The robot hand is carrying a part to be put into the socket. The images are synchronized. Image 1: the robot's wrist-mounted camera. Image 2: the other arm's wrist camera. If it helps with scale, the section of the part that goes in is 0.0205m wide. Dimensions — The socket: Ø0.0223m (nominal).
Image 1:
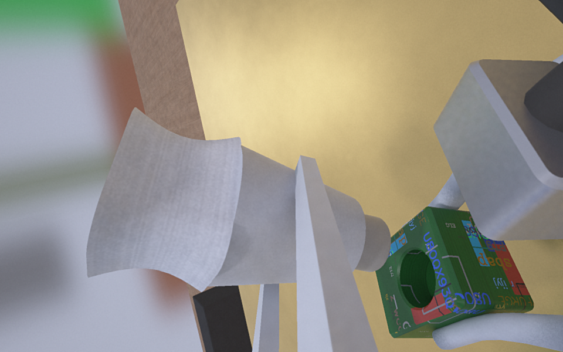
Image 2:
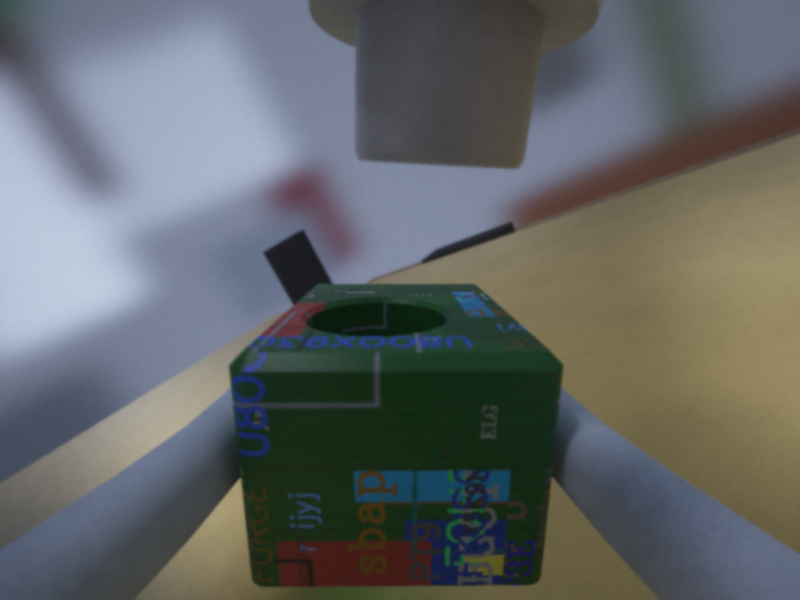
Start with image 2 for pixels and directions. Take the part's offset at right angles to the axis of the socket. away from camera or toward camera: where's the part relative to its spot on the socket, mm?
toward camera, 9.6 mm
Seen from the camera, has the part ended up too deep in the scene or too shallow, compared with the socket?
Too shallow
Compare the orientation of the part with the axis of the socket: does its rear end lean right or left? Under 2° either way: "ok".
right
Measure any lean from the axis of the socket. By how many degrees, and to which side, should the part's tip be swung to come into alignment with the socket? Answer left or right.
3 degrees, right
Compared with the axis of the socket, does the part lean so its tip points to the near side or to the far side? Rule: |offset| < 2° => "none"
far side
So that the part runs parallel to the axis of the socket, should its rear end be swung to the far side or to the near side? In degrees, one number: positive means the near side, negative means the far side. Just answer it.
-7
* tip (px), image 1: x=373, y=244
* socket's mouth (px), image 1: x=414, y=277
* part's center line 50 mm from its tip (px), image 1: x=247, y=218
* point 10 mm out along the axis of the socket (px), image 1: x=392, y=276
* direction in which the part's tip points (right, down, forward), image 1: [0.91, 0.24, 0.33]
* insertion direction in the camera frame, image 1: [0.95, 0.13, 0.27]
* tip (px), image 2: x=437, y=164
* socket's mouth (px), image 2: x=377, y=313
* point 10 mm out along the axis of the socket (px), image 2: x=376, y=251
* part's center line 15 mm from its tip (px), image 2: x=449, y=21
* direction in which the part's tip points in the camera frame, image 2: [-0.05, 0.94, 0.34]
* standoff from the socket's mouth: 21.7 mm
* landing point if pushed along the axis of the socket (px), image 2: x=433, y=331
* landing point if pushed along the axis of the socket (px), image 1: x=422, y=248
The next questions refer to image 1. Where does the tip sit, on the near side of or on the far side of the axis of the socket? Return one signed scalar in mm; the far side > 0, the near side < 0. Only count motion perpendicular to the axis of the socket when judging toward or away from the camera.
-5.3
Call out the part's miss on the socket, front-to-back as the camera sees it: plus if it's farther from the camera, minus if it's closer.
-5.3 mm
